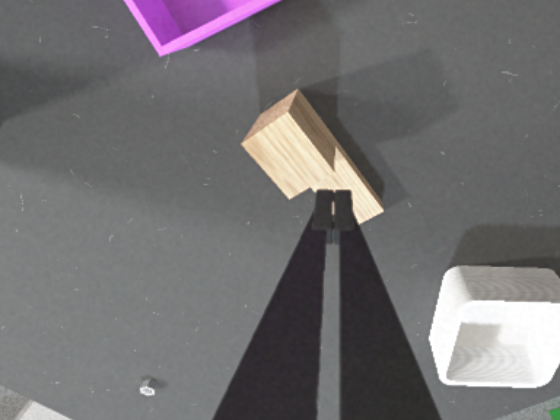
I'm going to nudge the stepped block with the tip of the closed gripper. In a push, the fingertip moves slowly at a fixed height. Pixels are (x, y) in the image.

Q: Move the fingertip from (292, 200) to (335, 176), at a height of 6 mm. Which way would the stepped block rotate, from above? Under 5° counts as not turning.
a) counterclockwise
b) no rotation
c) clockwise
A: a
